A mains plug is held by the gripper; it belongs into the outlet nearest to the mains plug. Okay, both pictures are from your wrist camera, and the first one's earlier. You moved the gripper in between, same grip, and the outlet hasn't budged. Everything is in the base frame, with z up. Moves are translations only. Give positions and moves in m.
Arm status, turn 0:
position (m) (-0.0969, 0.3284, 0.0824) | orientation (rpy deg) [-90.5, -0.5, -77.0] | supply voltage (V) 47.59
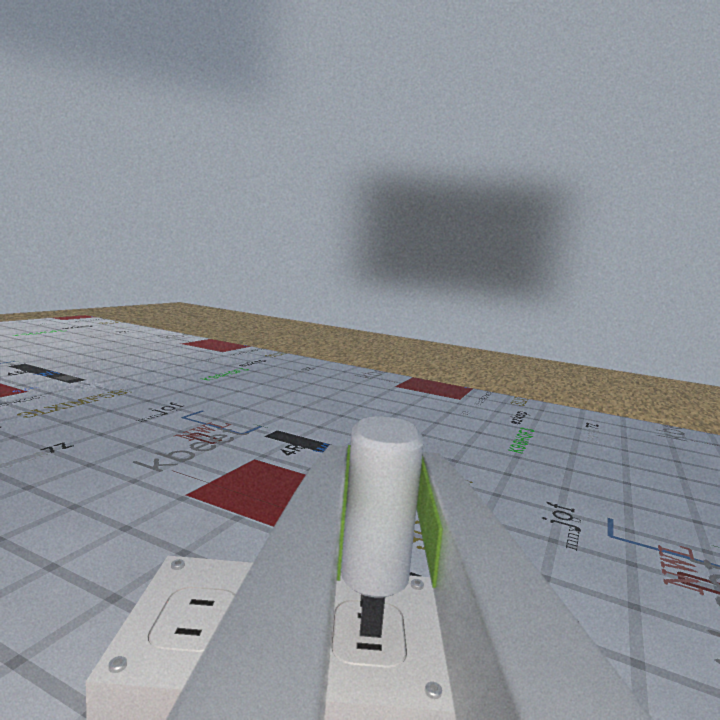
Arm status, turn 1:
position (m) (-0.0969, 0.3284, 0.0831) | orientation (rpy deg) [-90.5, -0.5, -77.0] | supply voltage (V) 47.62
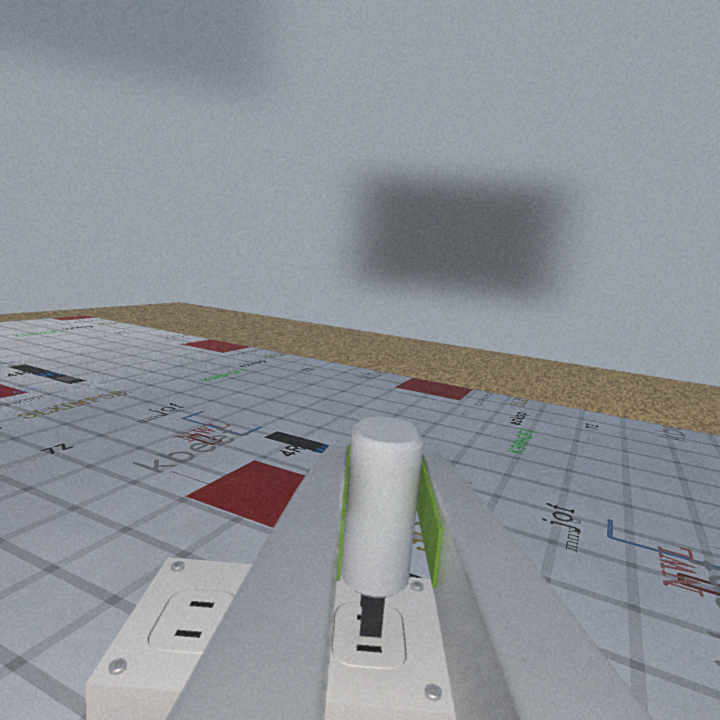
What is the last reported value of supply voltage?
47.62 V
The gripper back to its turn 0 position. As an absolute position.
(-0.0969, 0.3284, 0.0824)
